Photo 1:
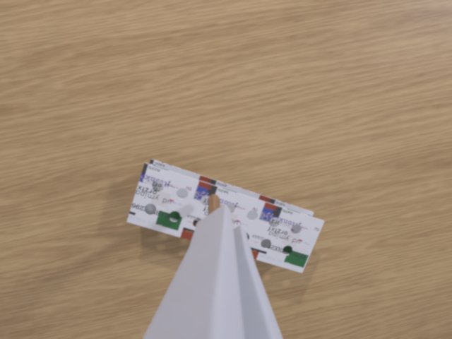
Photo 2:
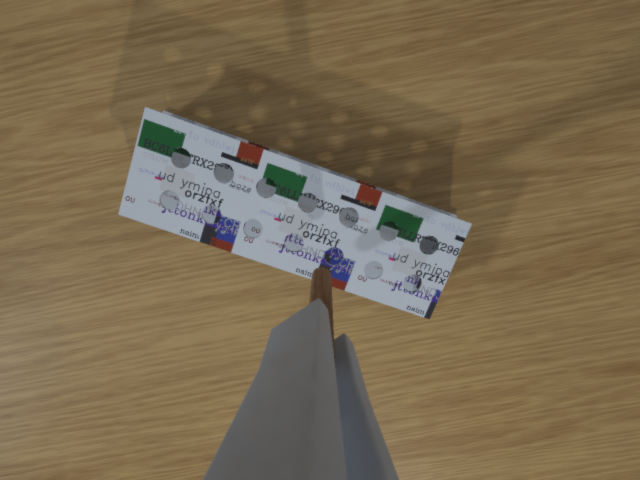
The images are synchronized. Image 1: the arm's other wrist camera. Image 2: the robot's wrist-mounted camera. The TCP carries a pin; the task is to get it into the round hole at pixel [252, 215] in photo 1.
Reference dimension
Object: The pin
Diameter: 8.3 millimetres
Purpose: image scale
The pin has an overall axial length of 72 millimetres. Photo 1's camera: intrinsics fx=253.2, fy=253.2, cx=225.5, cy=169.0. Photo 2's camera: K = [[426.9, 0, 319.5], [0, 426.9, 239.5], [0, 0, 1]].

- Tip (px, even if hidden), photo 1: (213, 199)
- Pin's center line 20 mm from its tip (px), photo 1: (214, 208)
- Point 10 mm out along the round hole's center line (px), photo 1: (254, 220)
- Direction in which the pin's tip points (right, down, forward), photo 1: [-0.08, -0.17, 0.98]
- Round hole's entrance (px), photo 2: (252, 228)
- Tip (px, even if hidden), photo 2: (321, 275)
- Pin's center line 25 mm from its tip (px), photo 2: (320, 297)
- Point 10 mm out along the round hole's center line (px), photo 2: (249, 233)
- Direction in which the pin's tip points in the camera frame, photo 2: [0.01, -0.23, 0.97]
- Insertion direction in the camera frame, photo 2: [0.00, -0.23, 0.97]
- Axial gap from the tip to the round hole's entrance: 13 mm
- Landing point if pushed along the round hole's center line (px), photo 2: (321, 267)
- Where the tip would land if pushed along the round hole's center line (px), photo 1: (213, 194)

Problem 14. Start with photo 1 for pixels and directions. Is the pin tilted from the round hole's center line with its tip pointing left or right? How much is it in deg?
Left, 0.6 degrees

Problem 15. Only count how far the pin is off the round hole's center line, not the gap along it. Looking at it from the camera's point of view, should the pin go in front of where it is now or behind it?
behind

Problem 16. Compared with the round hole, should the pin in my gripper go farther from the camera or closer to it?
It should go farther from the camera.

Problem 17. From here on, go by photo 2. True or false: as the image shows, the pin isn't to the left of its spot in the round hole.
True
